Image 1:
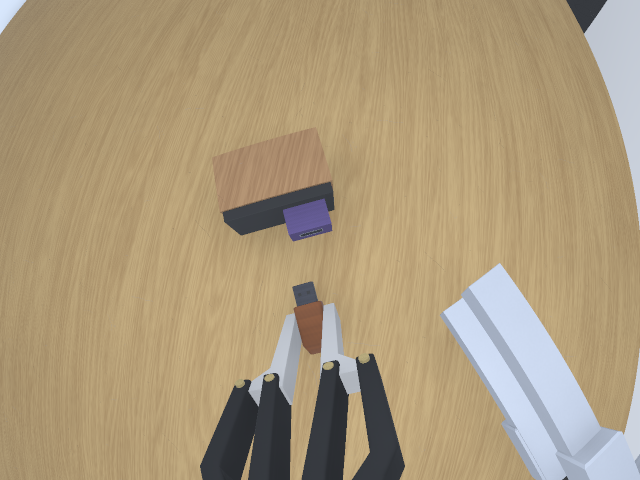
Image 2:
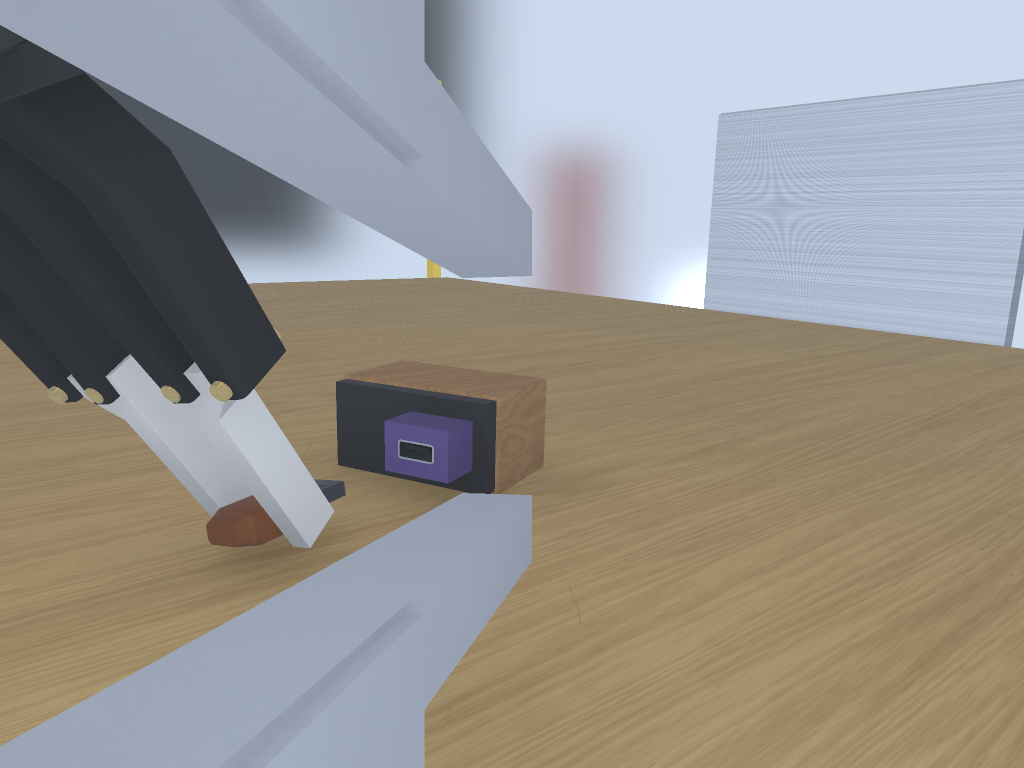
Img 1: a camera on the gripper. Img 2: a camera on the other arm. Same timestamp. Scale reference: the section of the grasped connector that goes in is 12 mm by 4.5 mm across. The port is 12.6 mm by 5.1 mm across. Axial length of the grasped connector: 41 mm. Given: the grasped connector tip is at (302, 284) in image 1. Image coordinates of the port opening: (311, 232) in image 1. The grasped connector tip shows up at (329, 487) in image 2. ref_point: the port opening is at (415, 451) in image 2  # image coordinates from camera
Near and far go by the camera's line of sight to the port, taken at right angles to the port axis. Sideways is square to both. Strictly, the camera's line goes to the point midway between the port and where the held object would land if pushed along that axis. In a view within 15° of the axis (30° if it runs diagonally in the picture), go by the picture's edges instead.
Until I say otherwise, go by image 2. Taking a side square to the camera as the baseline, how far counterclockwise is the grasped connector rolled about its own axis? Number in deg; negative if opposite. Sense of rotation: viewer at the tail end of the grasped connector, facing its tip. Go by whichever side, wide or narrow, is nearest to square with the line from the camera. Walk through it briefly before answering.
Across its tip, its midline runs from (328, 479) to (330, 494)
Square to the camera, that would run from (326, 480) to (332, 493)
So it's rolled about 20° clockwise
Answer: -20
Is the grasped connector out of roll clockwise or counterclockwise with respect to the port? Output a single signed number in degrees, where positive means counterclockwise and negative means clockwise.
8
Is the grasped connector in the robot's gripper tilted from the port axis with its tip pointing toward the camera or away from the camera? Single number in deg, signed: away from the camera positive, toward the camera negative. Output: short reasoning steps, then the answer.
Tip at (329, 487)
30 mm back along its center line: (253, 520)
If it were straight, that would be at (253, 520)
The difference has a component of 0.0 px toward the camera
At about 2.57 px/mm, that's 0.0 / 2.57 = 0.0 mm
Its tail end leans asin(0.0 / 30) = 0° that way
Answer: 0
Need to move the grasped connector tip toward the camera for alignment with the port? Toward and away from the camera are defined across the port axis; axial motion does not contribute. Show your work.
Image 2: tip at (329, 487), port at (415, 451)
Image 1: tip at (302, 284), port at (311, 232)
Let g be the gap along the axis, d the offset away from image 2's camera, and s the offset downward in image 2
s ≈ -0.7 mm
In image 2 it looks 27.4 mm out along the axis: 0.62 g + 0.79 d = 27.4
In image 1 it looks 27.3 mm out along the axis: 0.97 g + 0.13 d + 0.23 s = 27.3
Solving: g = 26.4 mm, d = 13.9 mm
Answer: yes
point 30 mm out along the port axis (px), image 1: (324, 283)
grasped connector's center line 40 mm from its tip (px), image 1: (320, 351)
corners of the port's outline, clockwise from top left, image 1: (300, 234), (321, 228), (322, 231), (301, 236)
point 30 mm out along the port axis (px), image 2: (355, 478)
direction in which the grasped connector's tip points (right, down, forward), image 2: [0.46, -0.18, 0.87]
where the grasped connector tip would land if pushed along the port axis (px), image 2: (383, 463)
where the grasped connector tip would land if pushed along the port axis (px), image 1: (291, 240)
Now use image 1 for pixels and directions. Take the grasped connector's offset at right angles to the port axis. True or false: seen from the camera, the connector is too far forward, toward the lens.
False
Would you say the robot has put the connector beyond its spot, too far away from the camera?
Yes
